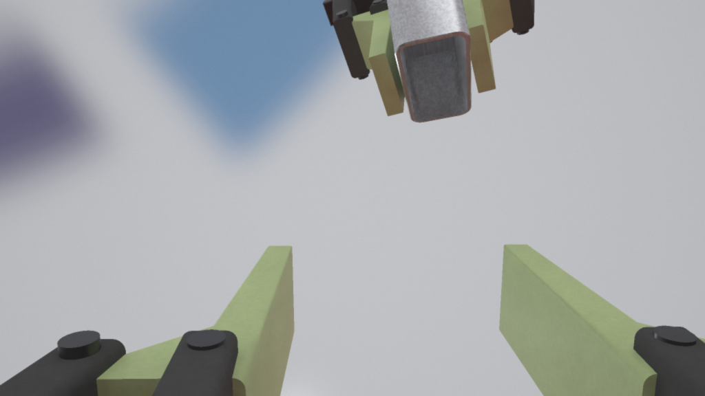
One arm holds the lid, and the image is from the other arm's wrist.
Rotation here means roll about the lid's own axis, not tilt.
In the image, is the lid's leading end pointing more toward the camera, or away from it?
toward
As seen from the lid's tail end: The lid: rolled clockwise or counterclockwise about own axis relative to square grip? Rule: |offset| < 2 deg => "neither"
counterclockwise
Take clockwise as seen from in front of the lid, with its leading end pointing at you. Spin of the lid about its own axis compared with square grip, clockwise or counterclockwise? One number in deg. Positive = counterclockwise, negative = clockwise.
-7
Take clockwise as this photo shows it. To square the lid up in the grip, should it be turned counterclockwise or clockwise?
counterclockwise
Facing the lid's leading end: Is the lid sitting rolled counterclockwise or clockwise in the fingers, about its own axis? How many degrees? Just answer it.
7 deg clockwise
